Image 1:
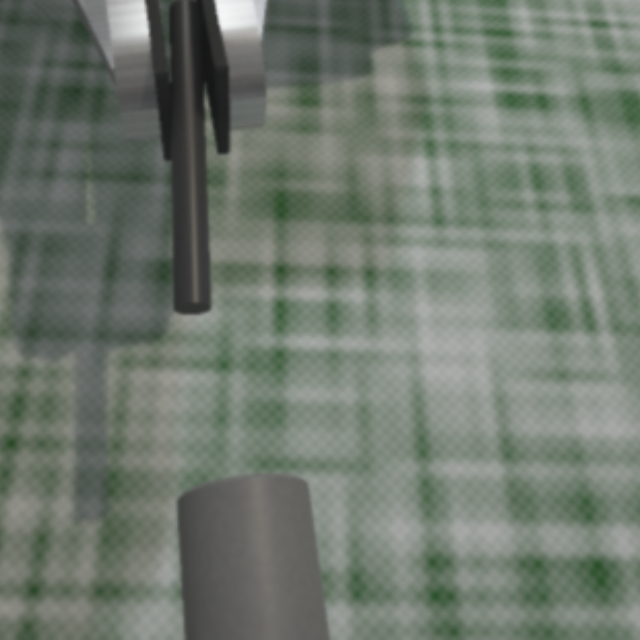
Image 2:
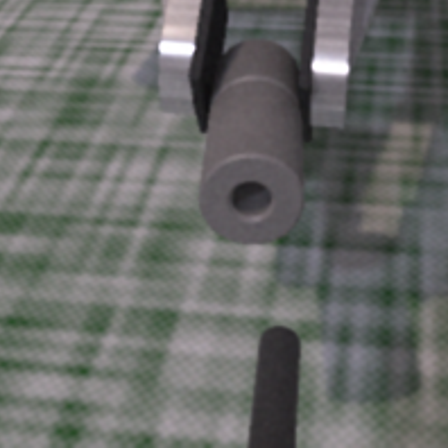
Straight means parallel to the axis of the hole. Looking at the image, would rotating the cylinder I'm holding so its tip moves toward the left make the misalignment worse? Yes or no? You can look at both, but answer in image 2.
No
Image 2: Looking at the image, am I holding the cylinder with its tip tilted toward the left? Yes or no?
No
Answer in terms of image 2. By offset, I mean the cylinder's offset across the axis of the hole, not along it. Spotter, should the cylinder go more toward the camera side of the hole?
Yes
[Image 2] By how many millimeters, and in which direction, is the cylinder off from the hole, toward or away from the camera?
2 mm away from the camera
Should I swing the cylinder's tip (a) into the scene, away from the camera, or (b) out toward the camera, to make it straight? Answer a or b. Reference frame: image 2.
b
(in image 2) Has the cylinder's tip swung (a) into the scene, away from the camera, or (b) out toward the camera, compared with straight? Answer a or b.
a
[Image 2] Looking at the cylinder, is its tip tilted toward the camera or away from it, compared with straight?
away
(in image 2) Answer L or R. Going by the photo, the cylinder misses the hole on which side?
R
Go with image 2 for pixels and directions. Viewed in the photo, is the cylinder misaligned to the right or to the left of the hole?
Right
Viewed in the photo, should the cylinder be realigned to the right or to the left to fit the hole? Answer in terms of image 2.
Left
